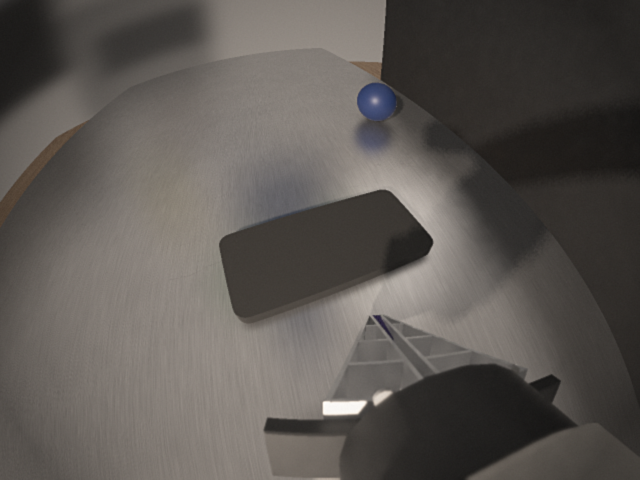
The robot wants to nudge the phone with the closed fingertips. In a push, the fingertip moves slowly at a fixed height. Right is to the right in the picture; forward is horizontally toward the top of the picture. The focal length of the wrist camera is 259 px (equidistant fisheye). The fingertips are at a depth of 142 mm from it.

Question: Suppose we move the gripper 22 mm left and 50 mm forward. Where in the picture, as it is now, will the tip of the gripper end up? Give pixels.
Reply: (334, 253)

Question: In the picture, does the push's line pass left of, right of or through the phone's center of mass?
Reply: Through it

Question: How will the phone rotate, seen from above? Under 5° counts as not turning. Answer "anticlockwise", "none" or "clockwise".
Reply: none

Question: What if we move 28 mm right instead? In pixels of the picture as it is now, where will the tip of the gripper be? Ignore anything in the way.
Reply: (420, 318)

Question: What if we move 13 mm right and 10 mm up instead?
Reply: (401, 313)

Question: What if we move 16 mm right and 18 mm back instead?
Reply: (406, 348)

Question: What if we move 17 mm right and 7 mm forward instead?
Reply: (401, 309)
